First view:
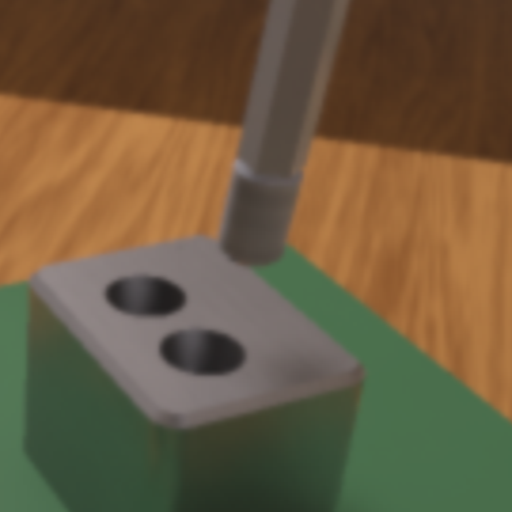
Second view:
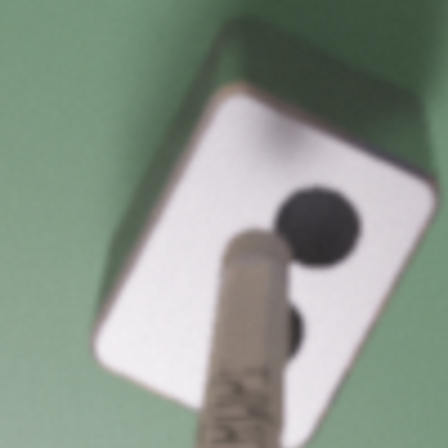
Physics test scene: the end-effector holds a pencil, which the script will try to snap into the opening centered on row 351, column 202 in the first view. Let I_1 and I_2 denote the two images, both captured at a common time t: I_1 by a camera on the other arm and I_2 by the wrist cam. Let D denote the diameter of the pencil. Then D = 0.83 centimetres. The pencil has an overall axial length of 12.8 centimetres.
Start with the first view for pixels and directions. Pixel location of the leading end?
[248, 254]
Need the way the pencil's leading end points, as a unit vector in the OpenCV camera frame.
[-0.11, 0.78, 0.62]
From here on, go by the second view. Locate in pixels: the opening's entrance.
[317, 228]
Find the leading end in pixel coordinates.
[256, 259]
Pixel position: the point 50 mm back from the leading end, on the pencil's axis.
[240, 427]
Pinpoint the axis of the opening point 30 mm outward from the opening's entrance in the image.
[320, 335]
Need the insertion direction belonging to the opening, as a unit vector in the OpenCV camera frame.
[0.03, -0.18, 0.98]
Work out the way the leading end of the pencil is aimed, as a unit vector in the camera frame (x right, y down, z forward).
[0.04, -0.09, 1.00]
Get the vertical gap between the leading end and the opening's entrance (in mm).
11.3 mm
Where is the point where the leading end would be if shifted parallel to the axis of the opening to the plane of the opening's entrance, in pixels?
[257, 221]
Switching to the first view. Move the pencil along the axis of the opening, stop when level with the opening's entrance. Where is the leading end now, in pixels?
[237, 331]
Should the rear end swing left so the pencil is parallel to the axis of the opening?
Yes
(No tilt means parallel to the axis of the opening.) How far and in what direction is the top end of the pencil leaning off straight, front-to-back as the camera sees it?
1.8° toward the camera
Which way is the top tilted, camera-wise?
Toward the camera.
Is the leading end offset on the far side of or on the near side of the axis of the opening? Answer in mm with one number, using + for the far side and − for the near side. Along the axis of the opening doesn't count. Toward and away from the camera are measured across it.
+6.0
